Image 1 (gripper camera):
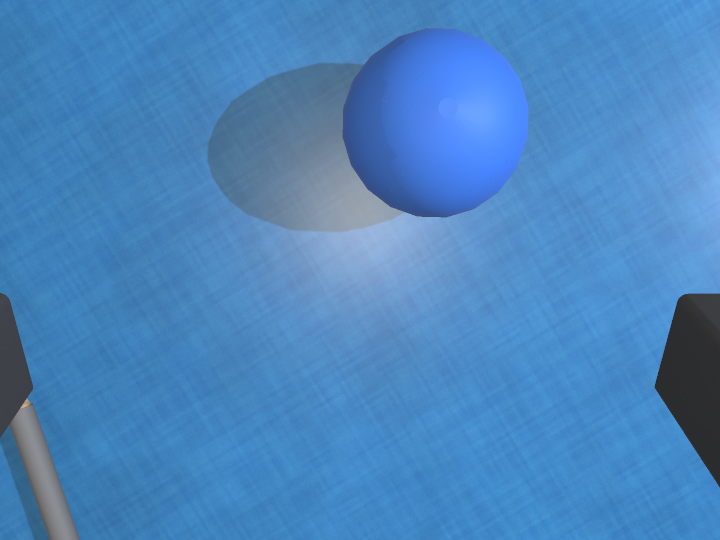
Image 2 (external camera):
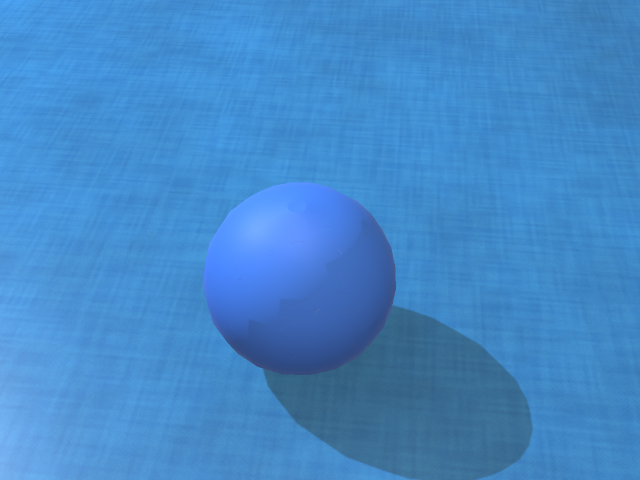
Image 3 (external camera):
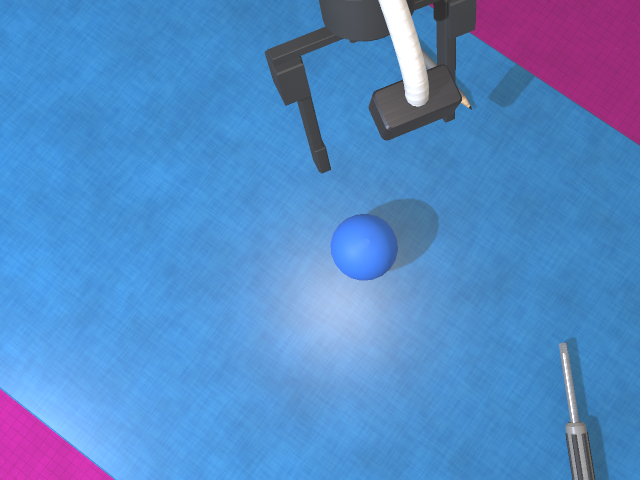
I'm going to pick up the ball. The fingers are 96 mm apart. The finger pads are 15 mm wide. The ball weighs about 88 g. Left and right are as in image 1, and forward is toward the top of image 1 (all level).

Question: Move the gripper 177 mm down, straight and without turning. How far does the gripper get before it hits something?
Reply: About 171 mm

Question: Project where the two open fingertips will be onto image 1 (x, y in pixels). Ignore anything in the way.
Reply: [230, 275] and [462, 275]

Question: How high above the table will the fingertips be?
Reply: -3 mm

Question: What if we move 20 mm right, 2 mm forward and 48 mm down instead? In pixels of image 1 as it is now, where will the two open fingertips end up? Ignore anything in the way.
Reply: [219, 299] and [651, 300]
